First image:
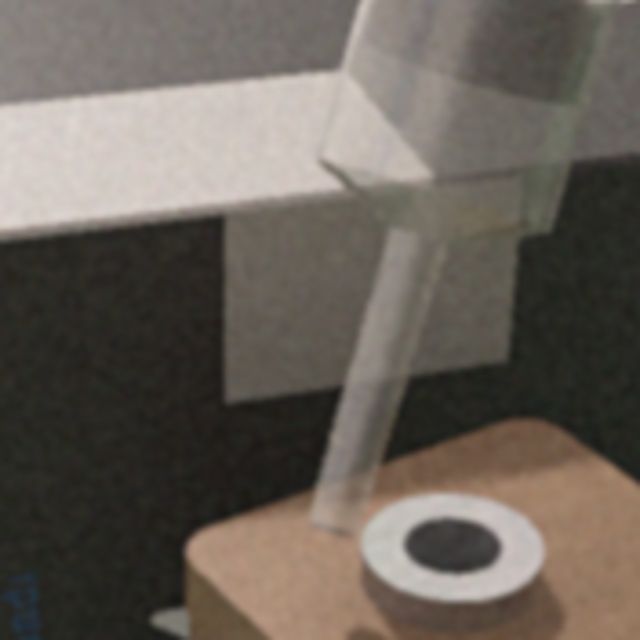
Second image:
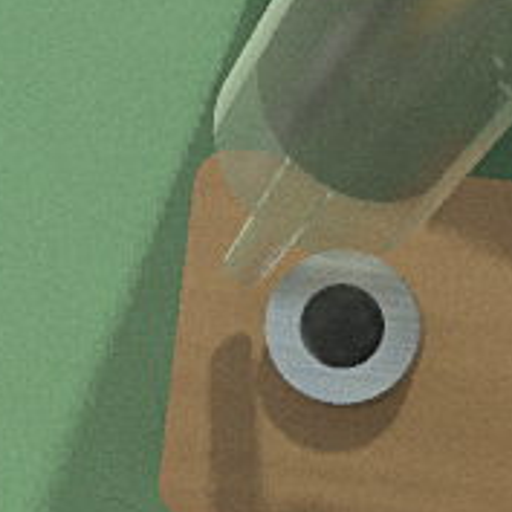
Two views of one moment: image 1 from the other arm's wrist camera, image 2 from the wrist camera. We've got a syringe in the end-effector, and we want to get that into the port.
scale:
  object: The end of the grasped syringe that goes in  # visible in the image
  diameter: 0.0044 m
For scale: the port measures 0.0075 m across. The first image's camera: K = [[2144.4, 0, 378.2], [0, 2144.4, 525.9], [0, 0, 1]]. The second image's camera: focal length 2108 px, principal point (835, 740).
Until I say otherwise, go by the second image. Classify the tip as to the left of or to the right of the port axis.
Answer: Left
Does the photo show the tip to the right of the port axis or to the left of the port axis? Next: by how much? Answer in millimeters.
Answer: Left, 7.8 mm
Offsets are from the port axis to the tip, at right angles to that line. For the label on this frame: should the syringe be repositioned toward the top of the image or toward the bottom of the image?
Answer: Bottom
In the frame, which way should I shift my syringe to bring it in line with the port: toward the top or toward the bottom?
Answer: bottom
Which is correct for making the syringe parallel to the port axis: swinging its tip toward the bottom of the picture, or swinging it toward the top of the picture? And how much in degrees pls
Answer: Up, 9.6 degrees
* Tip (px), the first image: (331, 530)
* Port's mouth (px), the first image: (452, 545)
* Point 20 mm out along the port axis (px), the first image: (469, 308)
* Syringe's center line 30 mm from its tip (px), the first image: (452, 127)
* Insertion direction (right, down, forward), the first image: [-0.04, 0.82, 0.57]
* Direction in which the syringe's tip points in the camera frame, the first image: [-0.29, 0.95, 0.11]
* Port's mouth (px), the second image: (342, 326)
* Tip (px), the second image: (244, 266)
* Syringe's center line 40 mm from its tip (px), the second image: (391, 62)
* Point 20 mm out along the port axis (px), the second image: (281, 276)
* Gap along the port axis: 2.3 mm
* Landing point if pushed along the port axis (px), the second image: (252, 272)
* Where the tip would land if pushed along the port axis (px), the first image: (330, 555)
